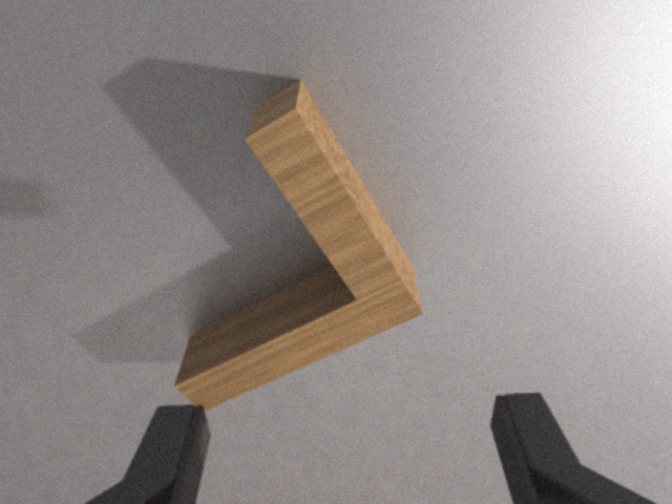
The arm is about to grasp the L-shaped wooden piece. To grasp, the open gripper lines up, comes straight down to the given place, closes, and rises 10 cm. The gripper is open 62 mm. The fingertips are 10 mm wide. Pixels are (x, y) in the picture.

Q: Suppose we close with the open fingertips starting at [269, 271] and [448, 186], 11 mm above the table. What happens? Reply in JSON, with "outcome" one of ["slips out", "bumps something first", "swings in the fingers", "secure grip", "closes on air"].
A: {"outcome": "secure grip"}
